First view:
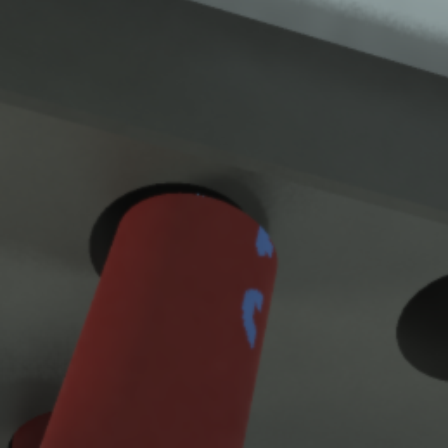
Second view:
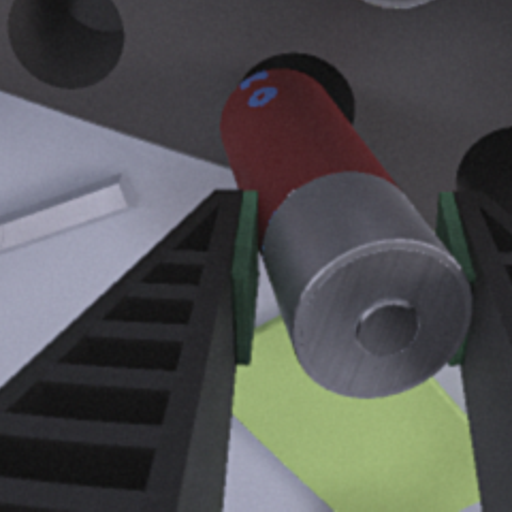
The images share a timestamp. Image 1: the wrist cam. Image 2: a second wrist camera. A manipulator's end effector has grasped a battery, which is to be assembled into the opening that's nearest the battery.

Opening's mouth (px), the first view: (173, 249)
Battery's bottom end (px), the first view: (196, 250)
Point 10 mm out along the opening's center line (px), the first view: (173, 304)
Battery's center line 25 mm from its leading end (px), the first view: (151, 419)
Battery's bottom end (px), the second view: (277, 124)
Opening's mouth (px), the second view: (294, 109)
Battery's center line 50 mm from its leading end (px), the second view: (342, 246)
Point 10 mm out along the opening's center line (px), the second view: (292, 133)
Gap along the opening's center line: 2.4 mm
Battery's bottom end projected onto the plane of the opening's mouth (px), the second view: (278, 118)
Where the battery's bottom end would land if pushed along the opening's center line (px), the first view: (196, 238)
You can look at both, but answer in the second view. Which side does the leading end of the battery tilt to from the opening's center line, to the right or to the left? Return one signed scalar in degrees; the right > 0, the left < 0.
-12
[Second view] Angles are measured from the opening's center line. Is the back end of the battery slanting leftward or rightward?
It slants rightward.
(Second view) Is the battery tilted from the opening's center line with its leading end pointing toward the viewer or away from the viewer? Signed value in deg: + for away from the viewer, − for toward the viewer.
7
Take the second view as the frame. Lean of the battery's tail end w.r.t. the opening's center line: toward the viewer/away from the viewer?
Toward
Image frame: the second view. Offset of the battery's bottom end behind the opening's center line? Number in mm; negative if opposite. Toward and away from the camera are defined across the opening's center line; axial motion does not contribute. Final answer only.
2.1
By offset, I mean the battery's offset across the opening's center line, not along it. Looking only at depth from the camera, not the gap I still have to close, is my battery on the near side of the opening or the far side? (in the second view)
It's on the far side.
